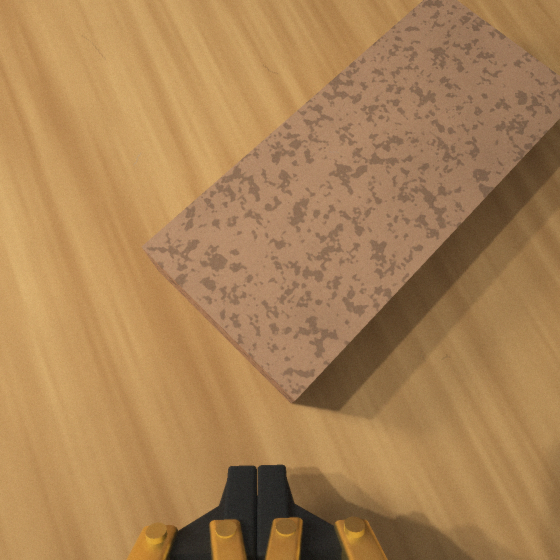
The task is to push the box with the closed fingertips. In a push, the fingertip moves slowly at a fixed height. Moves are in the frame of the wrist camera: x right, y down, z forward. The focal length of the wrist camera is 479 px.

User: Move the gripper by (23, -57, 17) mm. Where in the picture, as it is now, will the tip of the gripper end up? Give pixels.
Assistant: (335, 274)

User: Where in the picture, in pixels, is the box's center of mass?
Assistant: (368, 182)

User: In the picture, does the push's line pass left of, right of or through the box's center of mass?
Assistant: Through it

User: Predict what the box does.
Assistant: It slides along with almost no turn.

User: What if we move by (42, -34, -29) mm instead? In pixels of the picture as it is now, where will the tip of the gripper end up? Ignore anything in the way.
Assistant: (450, 379)

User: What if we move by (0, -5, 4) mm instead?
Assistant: (258, 461)

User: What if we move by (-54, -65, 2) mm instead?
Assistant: (60, 244)

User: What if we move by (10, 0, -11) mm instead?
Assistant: (295, 503)

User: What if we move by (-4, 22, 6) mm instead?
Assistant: (245, 552)
